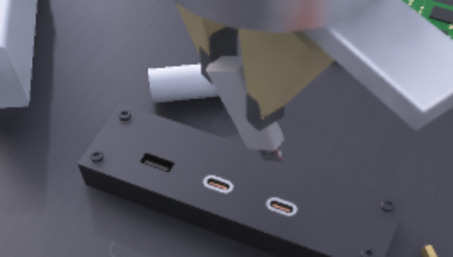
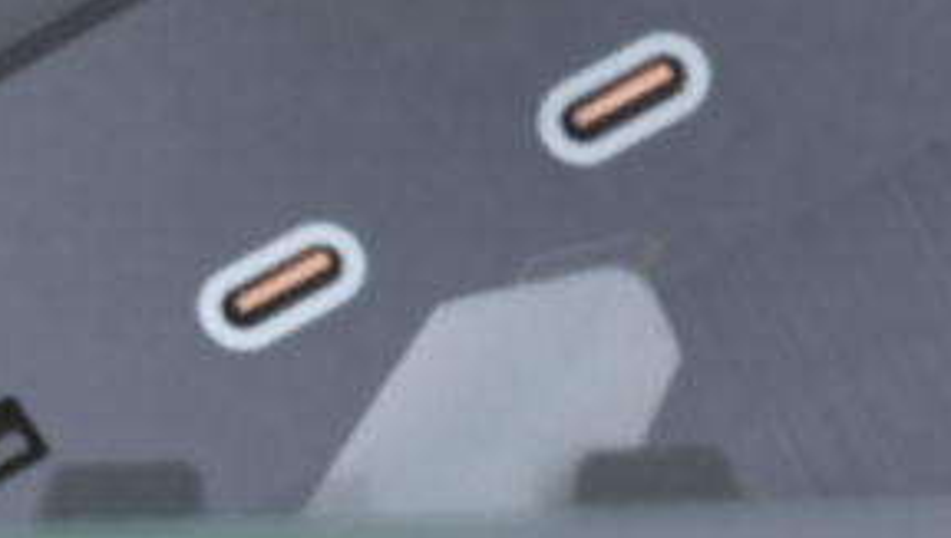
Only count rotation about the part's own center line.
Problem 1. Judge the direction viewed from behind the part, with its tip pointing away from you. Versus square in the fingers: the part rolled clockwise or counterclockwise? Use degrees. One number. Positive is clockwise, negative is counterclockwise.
-26.2
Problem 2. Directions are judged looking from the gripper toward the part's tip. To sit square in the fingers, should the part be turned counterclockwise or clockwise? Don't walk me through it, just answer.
Clockwise
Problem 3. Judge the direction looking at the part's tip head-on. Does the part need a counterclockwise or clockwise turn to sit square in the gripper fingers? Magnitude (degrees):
Counterclockwise, 26.2 deg
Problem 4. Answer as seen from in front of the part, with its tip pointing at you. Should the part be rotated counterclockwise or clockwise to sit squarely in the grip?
Counterclockwise
